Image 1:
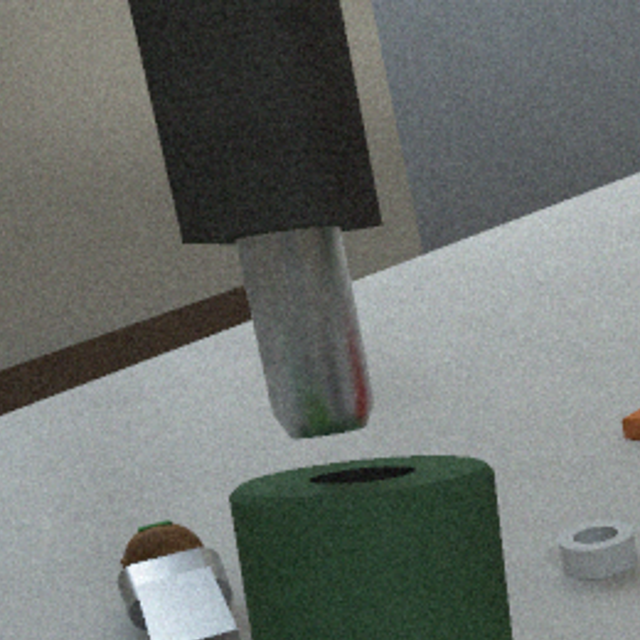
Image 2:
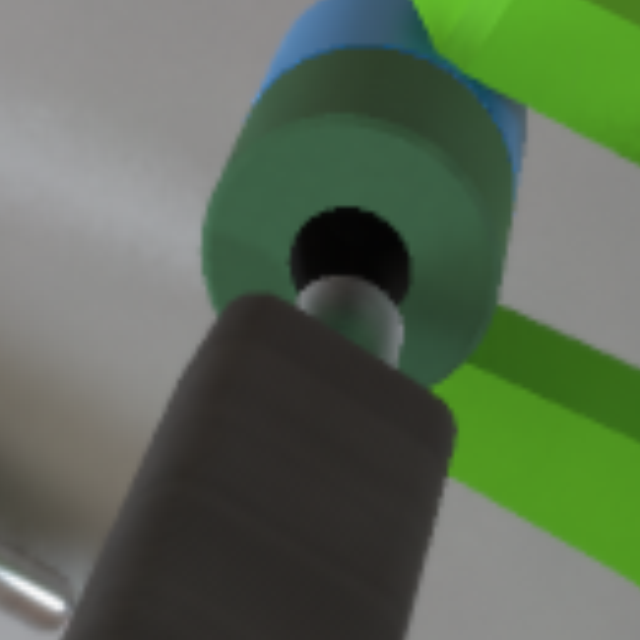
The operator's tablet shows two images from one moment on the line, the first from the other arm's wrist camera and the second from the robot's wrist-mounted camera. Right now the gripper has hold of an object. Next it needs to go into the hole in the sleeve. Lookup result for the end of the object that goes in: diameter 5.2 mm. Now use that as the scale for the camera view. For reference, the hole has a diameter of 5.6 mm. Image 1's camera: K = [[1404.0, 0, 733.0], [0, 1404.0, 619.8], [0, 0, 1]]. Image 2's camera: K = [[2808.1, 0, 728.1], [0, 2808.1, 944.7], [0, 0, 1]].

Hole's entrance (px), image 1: (363, 474)
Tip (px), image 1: (329, 432)
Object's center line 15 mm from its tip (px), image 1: (267, 133)
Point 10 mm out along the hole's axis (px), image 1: (337, 283)
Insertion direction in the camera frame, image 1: [0.07, 0.96, 0.26]
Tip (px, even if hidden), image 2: (350, 318)
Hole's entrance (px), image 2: (350, 266)
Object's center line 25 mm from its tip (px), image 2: (255, 586)
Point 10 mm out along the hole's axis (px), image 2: (326, 347)
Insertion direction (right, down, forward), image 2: [-0.01, -0.55, 0.84]
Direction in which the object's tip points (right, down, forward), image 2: [0.04, -0.59, 0.81]
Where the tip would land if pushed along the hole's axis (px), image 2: (355, 298)
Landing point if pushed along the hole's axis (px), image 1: (335, 479)
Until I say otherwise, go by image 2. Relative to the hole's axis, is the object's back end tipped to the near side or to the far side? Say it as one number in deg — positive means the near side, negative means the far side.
-4
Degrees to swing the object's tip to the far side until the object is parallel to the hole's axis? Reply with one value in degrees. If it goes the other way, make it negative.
4
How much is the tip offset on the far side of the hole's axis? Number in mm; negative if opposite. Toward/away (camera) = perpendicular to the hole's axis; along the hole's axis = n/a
1.4
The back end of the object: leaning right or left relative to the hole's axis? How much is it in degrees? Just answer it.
Left, 1 deg
